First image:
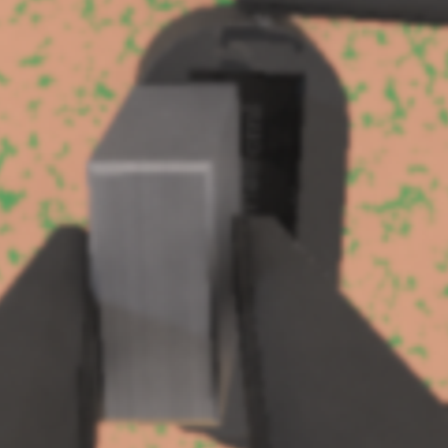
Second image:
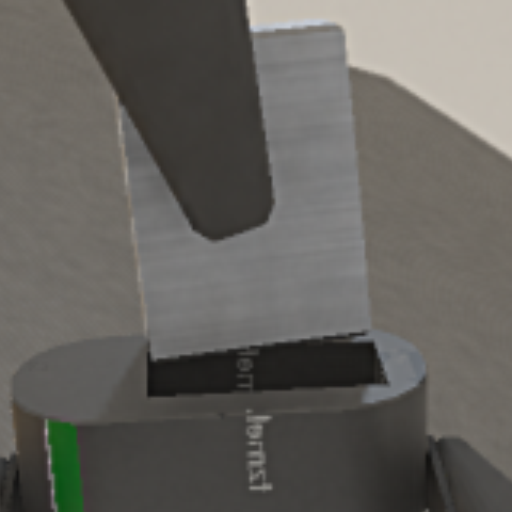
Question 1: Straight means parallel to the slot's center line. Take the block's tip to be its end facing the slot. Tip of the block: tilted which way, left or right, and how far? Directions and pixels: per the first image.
6.4° to the right

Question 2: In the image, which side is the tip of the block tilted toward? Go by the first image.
Right

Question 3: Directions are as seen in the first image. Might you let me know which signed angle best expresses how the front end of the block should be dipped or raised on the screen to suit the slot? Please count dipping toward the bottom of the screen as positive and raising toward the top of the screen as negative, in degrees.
+3.3°

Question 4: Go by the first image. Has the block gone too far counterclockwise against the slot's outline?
Yes

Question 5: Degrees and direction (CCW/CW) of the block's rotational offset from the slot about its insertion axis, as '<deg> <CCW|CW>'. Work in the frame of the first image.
4.6 CCW

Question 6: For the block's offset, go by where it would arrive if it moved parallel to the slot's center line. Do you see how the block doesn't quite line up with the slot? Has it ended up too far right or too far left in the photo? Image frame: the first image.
It's ended up too far left.

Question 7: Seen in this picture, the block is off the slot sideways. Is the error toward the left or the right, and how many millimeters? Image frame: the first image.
Toward the left, 4.3 mm

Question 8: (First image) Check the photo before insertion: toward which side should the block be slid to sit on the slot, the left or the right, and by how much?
The right, 4.3 mm
